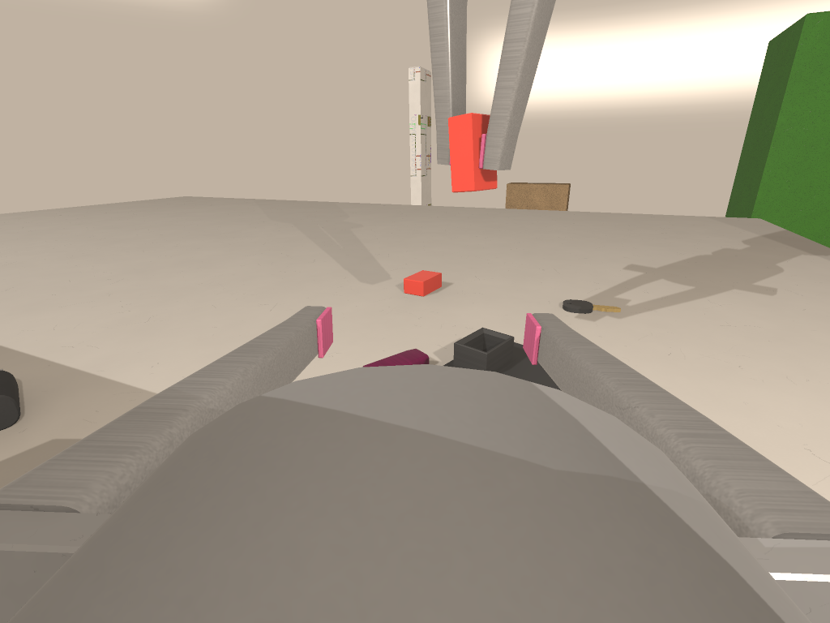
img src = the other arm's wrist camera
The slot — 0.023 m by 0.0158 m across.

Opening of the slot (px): (484, 339)
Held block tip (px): (475, 190)
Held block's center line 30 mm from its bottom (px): (472, 128)
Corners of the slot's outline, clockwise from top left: (461, 342), (483, 329), (506, 336), (485, 349)
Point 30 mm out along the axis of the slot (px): (486, 290)
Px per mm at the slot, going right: 1.7
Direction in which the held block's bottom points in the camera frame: [0.08, 0.95, 0.30]
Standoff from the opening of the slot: 82.8 mm
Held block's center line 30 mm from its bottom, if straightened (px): (477, 128)
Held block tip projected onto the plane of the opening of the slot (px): (470, 334)

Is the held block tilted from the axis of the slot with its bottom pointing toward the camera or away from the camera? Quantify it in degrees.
Toward, 3°

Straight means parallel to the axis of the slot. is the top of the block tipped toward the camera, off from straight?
no

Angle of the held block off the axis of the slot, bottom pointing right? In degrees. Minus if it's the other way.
4

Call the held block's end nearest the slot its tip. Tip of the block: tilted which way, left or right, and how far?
4° to the right

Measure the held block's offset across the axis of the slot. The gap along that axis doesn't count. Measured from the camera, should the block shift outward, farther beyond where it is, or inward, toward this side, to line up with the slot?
Inward

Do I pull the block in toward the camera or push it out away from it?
Pull it in toward the camera, 5.9 mm.

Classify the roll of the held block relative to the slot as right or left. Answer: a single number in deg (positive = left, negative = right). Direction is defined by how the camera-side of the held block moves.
0

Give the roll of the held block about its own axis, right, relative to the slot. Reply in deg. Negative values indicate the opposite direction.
0

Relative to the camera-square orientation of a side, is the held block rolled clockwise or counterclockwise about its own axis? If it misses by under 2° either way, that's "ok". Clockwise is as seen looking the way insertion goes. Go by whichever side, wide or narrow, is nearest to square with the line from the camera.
Clockwise
